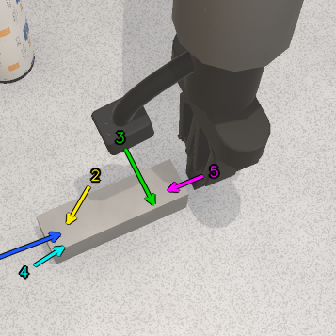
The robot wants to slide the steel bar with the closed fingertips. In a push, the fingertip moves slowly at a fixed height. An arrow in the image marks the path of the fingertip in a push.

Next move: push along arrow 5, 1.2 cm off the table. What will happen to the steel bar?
It slides along with almost no turn.
